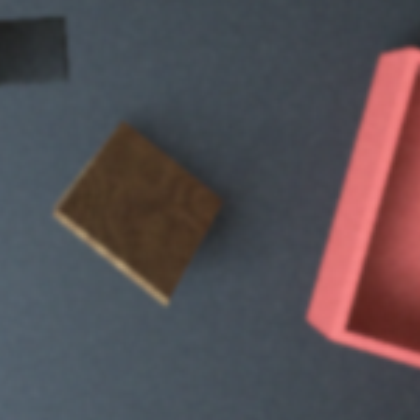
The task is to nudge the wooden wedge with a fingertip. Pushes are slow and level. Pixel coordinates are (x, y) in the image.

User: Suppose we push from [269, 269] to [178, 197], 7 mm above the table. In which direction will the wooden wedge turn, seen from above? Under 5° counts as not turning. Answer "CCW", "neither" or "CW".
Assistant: CCW
